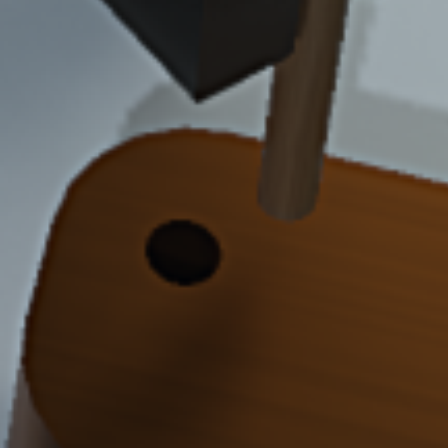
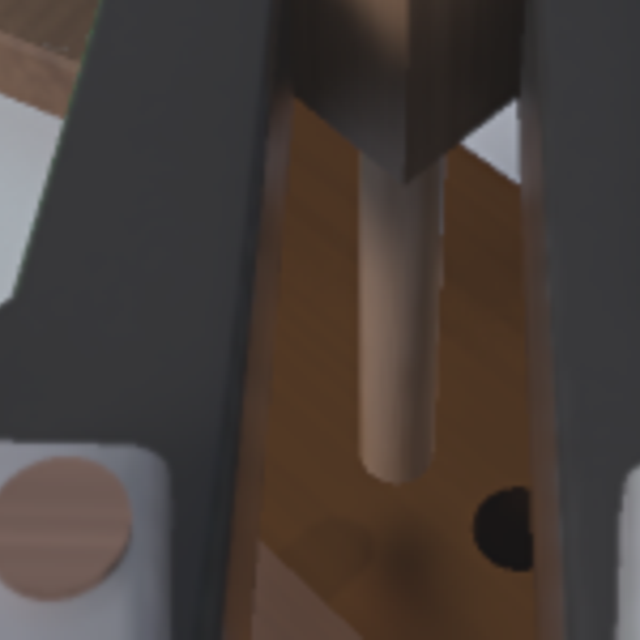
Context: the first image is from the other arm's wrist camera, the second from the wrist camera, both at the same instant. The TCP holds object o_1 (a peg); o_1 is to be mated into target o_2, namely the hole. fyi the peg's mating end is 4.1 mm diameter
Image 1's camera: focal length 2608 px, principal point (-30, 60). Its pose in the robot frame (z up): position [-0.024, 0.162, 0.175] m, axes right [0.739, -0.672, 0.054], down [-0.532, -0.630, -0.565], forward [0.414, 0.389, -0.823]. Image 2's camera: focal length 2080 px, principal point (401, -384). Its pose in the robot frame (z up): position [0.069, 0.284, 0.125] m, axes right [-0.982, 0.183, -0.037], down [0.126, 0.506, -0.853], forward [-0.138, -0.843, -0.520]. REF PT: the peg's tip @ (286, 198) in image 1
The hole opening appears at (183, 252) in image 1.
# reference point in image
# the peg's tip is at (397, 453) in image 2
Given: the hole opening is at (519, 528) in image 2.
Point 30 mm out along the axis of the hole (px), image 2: (514, 135)
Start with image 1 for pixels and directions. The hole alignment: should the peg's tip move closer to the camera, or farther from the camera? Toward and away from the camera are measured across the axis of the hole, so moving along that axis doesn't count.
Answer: Closer
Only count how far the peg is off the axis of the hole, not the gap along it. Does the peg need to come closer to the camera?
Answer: Yes.
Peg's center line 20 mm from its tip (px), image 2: (402, 213)
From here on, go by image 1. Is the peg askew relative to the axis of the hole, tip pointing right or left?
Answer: Right
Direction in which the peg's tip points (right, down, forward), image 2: [-0.01, 0.82, 0.57]
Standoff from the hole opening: 4 mm
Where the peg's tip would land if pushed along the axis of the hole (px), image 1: (277, 230)
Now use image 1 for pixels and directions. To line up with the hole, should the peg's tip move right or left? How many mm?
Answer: 6 mm left
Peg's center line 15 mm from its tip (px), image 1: (305, 68)
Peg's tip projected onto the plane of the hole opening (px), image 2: (399, 502)
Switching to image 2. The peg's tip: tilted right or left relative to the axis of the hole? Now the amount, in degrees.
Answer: 3° left
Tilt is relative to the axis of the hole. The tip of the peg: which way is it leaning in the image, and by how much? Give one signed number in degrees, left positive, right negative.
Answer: 3°
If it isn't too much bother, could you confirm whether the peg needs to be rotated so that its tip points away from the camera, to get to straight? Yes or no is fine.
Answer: No
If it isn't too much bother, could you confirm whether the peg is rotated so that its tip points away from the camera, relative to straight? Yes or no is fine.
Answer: Yes
